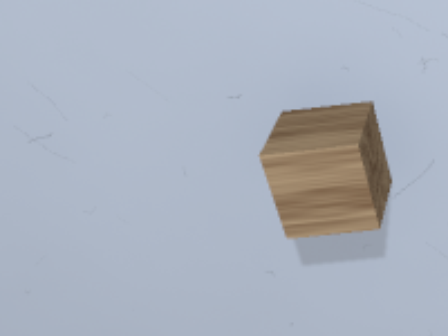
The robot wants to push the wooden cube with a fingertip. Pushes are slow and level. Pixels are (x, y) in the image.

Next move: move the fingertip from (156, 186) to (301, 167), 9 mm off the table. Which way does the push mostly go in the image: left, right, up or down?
right

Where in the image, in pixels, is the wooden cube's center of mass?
(330, 169)

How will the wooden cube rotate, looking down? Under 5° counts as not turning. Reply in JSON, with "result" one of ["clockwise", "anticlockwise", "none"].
{"result": "none"}
